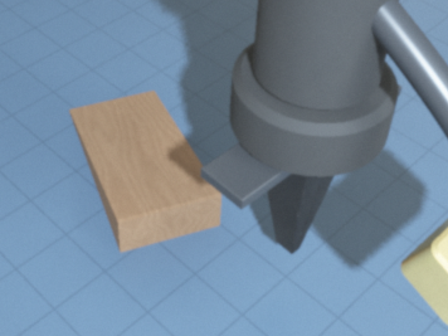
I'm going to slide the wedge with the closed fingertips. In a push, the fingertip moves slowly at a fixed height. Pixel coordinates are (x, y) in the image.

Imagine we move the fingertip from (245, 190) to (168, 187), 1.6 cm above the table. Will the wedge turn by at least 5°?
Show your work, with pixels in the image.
In the image, it goes mostly left.
The center of mass is at (146, 173). Projected to the push's height, it's at (146, 164).
The push's line passes below the center of mass.
Pushing left, below the center of mass, turns it clockwise.
Answer: Yes
